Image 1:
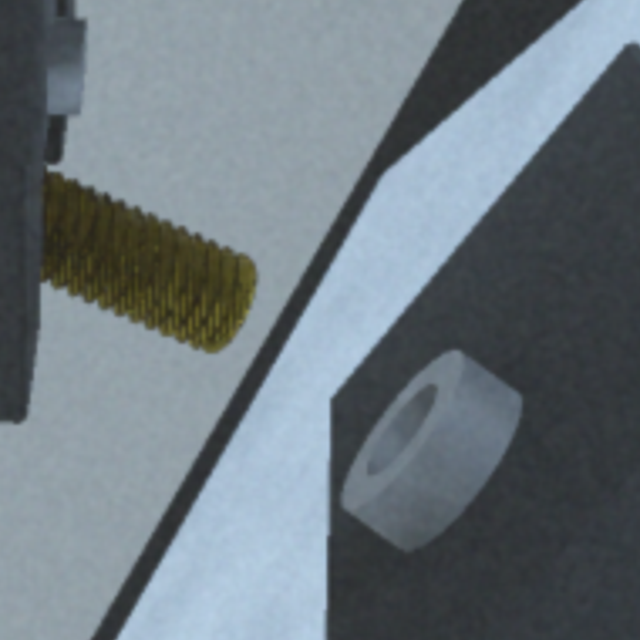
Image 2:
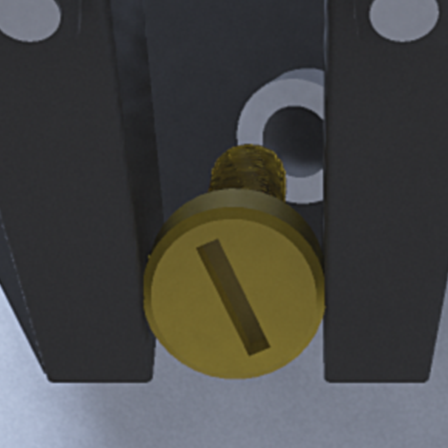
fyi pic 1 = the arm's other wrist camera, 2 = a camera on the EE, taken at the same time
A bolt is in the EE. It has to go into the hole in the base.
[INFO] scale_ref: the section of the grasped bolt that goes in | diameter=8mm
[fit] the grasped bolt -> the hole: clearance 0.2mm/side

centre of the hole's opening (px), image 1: (401, 429)
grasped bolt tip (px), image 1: (230, 306)
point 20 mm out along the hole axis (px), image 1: (181, 270)
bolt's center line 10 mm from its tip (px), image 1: (111, 254)
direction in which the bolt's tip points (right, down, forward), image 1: [0.89, 0.38, 0.27]
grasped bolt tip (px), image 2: (249, 179)
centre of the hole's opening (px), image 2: (297, 141)
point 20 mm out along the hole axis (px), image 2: (233, 191)
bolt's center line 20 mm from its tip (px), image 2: (241, 239)
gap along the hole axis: 15.5 mm
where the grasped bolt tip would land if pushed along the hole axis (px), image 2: (297, 141)
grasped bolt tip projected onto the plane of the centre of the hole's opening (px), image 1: (401, 429)
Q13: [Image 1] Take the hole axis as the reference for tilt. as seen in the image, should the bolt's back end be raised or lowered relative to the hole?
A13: it should be raised.
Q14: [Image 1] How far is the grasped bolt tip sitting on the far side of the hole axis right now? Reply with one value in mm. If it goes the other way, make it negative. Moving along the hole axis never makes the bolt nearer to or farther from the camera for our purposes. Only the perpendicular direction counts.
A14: 0.0
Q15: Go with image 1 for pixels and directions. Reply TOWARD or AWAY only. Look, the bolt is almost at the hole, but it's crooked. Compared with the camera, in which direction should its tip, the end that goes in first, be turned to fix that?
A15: TOWARD
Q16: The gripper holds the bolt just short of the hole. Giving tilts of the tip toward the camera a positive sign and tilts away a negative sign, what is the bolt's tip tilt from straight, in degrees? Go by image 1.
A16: -14°
